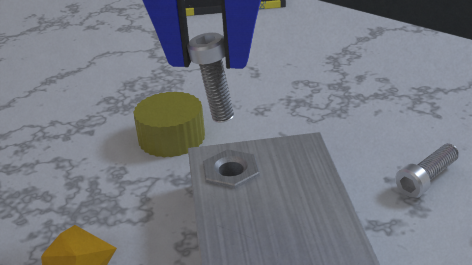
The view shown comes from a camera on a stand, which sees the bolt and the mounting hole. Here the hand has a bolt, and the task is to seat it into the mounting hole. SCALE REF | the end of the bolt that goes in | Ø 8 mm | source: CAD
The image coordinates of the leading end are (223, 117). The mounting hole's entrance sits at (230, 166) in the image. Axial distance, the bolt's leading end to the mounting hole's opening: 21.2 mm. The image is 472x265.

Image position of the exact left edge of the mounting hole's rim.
(218, 167)

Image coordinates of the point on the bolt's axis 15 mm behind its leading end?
(214, 79)

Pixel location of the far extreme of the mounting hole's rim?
(230, 158)

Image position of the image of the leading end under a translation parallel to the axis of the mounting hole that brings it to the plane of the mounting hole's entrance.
(227, 166)

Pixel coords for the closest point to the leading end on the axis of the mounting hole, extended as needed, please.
(227, 117)

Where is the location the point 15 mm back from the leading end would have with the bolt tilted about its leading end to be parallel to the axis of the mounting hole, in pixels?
(220, 79)

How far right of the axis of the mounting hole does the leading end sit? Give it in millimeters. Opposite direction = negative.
-1.3
